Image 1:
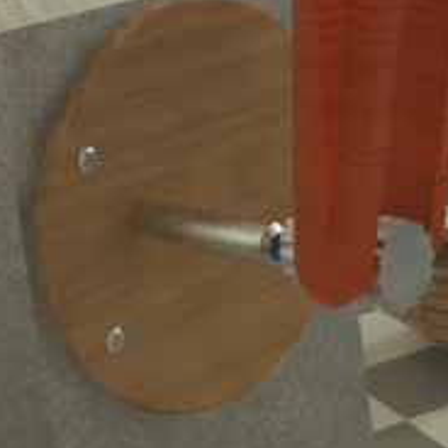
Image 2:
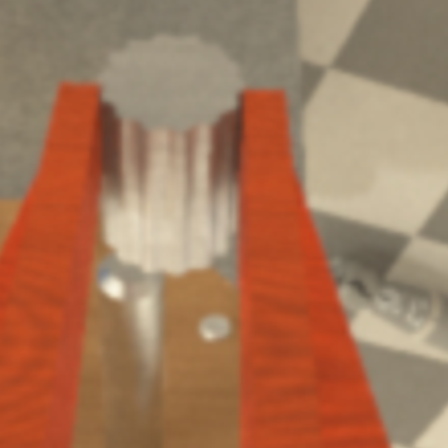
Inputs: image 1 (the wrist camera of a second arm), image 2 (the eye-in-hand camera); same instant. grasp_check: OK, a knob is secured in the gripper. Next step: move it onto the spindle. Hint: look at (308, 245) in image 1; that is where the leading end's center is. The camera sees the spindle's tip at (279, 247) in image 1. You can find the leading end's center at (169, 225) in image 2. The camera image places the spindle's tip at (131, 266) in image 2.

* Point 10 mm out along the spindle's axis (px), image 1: (322, 256)
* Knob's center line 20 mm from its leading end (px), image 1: (404, 265)
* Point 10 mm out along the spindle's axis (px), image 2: (130, 206)
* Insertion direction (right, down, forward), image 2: [-0.04, 0.75, 0.66]
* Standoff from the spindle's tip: 11.2 mm
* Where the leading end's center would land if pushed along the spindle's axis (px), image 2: (168, 292)
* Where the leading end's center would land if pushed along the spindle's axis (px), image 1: (260, 235)
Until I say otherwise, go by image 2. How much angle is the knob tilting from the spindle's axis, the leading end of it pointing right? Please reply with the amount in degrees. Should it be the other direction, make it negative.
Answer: 0
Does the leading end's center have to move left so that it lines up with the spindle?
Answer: Yes
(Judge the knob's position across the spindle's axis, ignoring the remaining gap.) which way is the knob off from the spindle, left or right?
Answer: right
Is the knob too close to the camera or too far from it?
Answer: Too close
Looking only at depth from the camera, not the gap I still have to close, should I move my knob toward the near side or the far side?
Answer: Toward the far side.
